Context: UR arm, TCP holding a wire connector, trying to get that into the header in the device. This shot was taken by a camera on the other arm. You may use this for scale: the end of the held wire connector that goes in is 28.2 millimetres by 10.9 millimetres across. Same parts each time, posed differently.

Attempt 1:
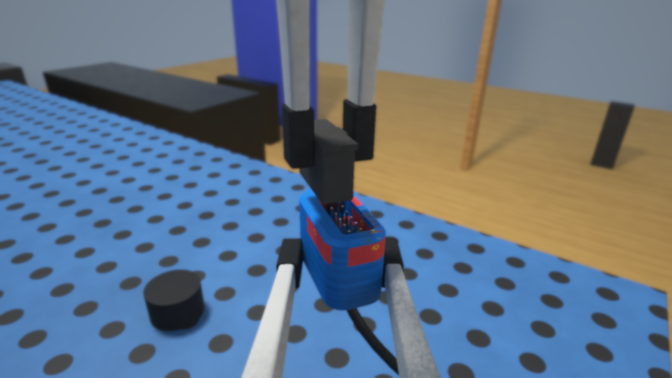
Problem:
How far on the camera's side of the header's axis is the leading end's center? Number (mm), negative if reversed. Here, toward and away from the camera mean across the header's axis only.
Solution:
-2.1
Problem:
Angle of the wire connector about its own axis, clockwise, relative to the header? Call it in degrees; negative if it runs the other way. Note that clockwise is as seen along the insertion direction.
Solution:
0
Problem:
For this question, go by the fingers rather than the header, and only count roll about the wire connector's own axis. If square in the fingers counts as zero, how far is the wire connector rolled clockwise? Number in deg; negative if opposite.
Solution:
0
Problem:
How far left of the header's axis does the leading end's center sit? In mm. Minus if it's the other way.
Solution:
6.8
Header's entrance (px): (343, 211)

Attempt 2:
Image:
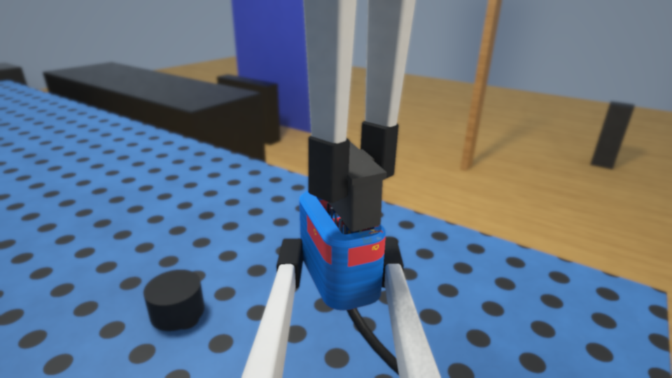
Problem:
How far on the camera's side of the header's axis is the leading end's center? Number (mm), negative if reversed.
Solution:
1.5
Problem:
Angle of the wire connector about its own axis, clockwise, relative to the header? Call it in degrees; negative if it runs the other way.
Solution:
-2
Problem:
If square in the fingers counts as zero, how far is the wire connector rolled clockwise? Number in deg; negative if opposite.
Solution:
25
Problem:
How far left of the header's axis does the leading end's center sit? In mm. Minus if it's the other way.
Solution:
-1.9
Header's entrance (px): (343, 211)

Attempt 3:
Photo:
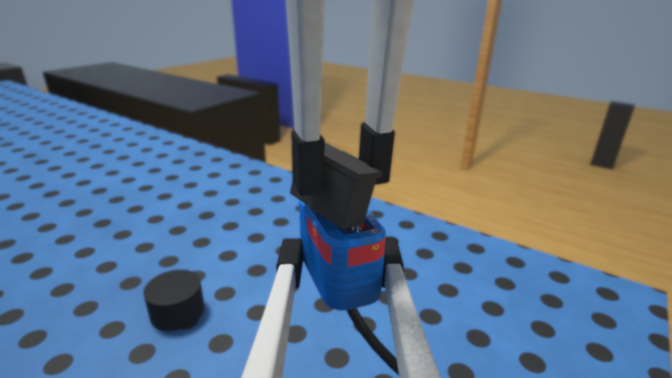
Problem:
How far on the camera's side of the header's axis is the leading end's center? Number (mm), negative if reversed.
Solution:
2.2
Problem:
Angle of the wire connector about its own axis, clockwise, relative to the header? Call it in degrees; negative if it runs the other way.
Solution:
-23
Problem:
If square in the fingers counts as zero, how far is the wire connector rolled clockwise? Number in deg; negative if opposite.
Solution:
-23
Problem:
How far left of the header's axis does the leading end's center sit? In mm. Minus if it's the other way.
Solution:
6.4
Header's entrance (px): (343, 211)

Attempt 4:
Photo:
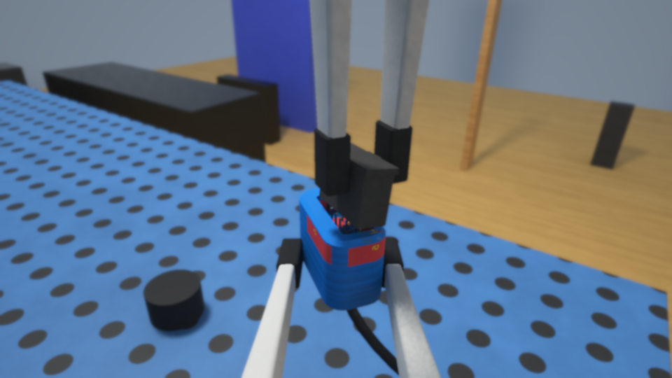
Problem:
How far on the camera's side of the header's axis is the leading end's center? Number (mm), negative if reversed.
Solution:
5.8
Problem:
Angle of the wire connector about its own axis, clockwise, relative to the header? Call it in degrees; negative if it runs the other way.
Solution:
-6
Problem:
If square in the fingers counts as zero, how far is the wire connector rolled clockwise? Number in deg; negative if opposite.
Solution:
-3
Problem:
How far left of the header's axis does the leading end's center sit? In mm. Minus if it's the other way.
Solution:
-2.3
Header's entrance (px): (343, 211)

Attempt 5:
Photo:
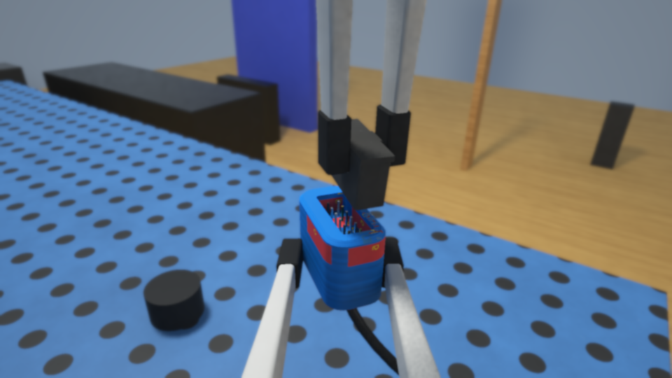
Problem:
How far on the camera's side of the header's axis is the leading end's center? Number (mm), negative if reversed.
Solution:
-5.0
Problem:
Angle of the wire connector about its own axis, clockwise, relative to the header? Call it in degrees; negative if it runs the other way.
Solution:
0
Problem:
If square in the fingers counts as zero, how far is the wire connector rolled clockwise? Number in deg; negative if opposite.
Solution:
0
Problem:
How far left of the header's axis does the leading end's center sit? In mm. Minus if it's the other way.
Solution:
-3.4
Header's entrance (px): (343, 211)

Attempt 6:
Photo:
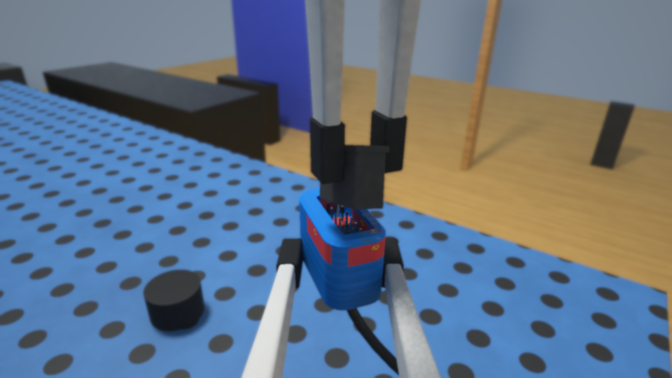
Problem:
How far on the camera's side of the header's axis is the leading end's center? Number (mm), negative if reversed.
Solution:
5.0
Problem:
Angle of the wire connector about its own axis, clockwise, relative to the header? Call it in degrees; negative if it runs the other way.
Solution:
-3
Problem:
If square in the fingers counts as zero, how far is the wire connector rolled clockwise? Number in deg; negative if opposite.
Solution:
-2
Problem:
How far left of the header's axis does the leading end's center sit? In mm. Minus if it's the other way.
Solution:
-1.8
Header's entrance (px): (343, 211)

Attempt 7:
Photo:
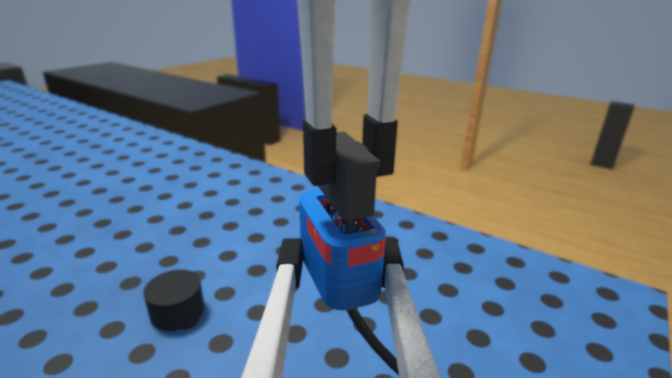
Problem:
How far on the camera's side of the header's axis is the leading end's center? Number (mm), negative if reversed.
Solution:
0.0
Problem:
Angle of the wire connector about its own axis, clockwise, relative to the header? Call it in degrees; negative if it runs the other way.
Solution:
0
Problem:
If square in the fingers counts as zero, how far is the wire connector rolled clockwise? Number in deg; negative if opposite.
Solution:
0
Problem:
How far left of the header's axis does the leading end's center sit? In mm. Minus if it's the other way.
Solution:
0.0
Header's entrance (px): (343, 211)

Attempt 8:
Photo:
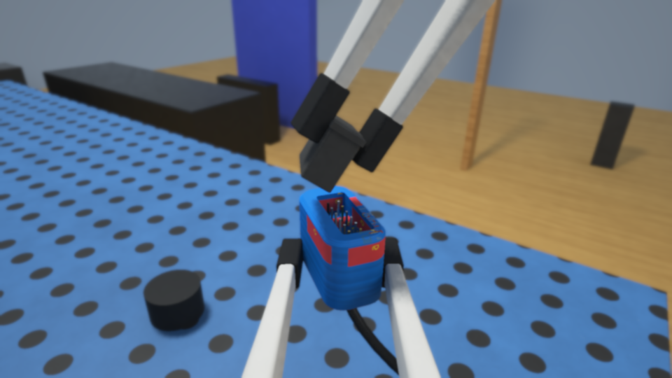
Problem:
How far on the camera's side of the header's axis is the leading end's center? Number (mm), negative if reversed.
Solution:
0.2
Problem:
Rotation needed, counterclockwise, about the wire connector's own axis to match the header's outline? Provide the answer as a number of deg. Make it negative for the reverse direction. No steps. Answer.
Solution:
17
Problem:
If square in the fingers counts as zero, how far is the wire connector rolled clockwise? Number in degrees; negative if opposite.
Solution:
17
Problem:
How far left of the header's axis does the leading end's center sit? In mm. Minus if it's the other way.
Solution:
10.5
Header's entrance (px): (343, 211)
